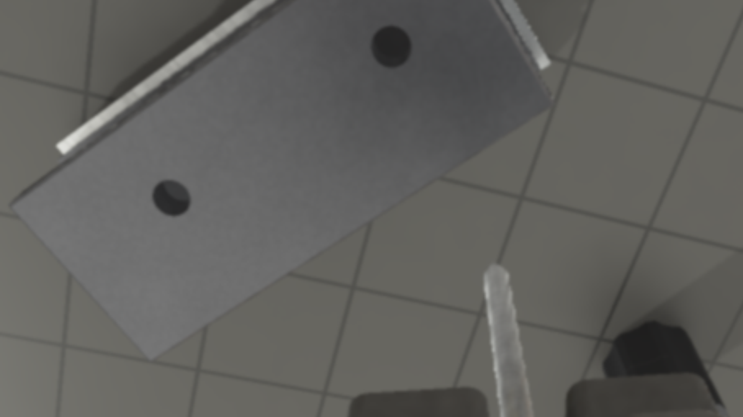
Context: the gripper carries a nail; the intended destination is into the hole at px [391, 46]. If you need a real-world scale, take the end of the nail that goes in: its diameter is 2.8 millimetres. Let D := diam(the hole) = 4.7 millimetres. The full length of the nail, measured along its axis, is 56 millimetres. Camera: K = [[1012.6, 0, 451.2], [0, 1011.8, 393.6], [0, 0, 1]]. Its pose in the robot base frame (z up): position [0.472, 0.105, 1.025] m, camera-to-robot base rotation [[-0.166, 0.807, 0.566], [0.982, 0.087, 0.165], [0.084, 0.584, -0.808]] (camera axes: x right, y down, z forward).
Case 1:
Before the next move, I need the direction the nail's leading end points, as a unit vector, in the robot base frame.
[0.09, 0.08, -0.99]

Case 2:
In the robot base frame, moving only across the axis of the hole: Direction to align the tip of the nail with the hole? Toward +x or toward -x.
-x

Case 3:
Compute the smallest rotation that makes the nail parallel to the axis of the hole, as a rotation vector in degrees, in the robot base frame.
[0, 0, 0]

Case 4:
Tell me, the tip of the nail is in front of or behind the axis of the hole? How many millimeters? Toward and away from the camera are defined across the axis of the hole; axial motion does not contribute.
22 mm behind

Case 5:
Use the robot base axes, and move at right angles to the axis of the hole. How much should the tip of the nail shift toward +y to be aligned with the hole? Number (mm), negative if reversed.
-15

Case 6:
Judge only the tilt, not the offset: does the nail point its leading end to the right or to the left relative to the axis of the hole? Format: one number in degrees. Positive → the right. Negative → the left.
0

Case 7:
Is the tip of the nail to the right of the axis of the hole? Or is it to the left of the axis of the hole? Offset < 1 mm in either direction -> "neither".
right
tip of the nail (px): [494, 263]
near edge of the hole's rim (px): [390, 25]
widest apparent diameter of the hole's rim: 42 px
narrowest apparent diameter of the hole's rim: 40 px
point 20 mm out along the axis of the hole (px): [383, 86]
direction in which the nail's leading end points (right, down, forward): [-0.02, -0.50, 0.87]
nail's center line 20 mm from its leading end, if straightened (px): [504, 340]
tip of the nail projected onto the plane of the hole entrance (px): [489, 227]
